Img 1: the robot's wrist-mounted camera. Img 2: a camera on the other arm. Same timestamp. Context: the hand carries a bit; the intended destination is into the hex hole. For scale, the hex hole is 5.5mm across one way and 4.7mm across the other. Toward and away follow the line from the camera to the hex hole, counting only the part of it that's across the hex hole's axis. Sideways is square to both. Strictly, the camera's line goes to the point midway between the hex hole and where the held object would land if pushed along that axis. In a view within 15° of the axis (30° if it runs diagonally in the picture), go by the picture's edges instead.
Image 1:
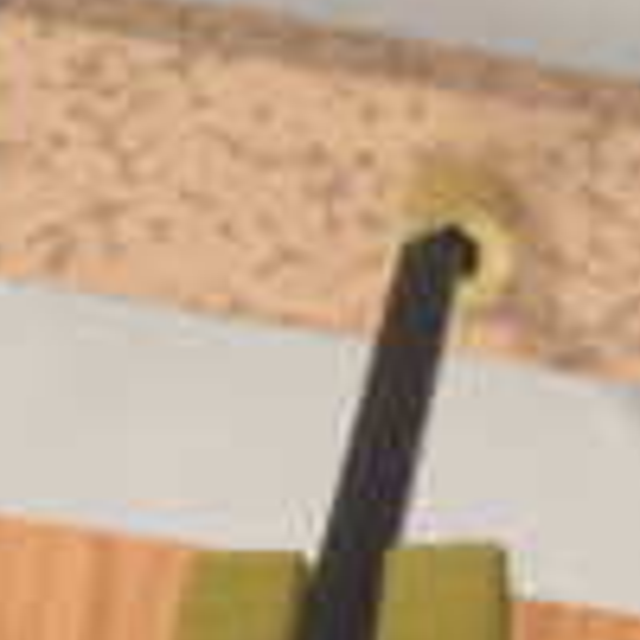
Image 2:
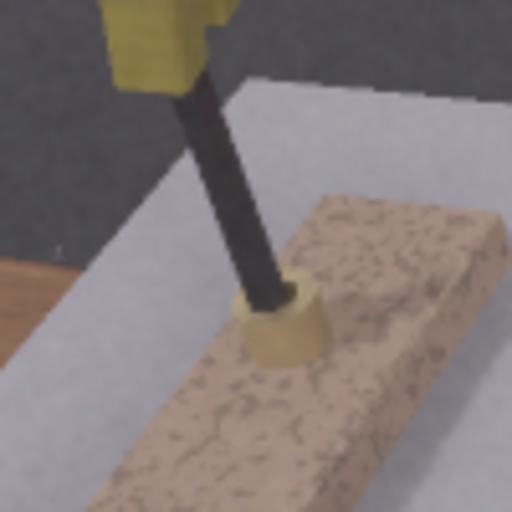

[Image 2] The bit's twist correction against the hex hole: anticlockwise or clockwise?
The twist correction is clockwise.

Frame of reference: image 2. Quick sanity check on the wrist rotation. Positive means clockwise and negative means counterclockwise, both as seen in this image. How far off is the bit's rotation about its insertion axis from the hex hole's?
-11°

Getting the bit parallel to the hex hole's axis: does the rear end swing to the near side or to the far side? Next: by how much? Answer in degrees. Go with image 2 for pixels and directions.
0 degrees

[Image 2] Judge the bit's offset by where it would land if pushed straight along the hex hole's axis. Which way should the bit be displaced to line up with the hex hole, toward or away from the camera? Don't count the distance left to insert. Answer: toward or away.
away

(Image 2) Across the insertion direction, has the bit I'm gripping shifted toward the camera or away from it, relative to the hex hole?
It has shifted toward the camera.

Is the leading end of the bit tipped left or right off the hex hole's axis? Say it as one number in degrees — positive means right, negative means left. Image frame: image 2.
0

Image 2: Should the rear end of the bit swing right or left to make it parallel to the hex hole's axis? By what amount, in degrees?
0 degrees
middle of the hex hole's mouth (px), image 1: (448, 255)
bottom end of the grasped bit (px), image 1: (432, 255)
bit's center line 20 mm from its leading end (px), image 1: (393, 415)
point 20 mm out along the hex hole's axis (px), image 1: (412, 414)
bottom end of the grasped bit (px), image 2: (268, 300)
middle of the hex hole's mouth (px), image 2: (274, 295)
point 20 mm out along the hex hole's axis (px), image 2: (224, 156)
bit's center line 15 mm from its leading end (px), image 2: (230, 196)
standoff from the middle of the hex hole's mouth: 0 mm
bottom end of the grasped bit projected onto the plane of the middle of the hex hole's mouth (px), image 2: (269, 302)
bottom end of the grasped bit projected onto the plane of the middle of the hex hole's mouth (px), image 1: (432, 252)
